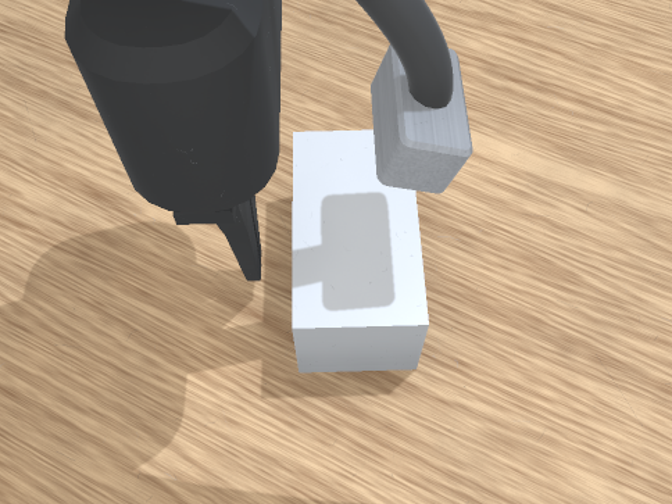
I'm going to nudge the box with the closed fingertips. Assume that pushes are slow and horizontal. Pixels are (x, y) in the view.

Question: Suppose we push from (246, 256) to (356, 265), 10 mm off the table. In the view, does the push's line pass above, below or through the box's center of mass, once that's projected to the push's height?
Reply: Through it

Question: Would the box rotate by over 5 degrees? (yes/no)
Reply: no
